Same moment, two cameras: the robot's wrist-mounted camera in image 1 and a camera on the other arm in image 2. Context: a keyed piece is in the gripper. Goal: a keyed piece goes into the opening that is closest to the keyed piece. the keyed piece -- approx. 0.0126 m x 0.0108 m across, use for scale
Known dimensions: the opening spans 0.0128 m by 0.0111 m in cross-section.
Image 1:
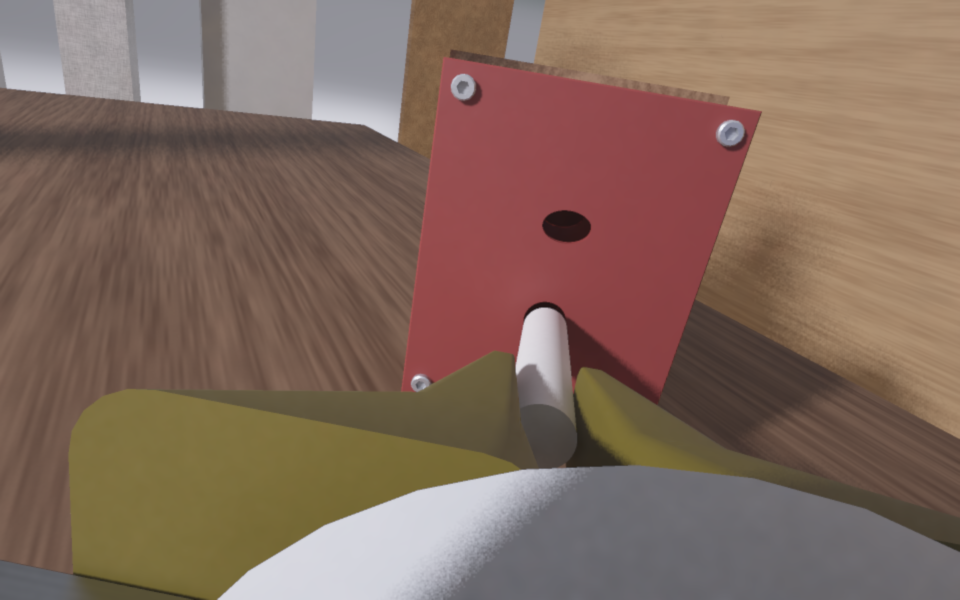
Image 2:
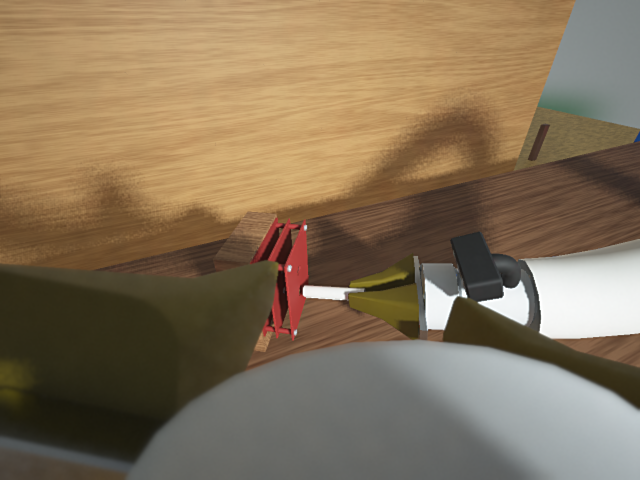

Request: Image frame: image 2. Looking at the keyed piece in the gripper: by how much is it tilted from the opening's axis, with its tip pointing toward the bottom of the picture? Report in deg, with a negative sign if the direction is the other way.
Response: 3
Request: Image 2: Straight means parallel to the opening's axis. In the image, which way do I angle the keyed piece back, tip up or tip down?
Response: Tip up
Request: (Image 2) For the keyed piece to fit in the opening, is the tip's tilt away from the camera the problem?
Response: Yes
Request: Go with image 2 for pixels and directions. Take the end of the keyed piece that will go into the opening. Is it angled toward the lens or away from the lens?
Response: Away from the lens
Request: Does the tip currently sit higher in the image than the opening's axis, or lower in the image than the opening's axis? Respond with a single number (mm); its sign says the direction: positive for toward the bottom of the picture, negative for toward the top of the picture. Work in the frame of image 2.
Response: 0.1
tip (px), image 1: (544, 328)
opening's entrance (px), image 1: (544, 321)
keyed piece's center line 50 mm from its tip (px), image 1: (540, 415)
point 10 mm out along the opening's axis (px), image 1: (546, 338)
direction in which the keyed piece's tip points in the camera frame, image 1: [0.15, -0.22, 0.96]
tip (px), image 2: (304, 290)
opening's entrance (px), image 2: (300, 290)
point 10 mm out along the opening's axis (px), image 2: (310, 291)
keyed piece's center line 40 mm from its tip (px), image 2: (345, 293)
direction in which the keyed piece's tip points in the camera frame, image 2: [-0.95, -0.01, 0.30]
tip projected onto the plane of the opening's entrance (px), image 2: (300, 290)
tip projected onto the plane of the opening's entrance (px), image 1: (544, 321)
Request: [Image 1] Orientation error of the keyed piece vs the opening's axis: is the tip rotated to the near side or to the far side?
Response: far side
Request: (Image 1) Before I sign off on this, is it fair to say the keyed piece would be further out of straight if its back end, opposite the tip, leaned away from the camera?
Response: No
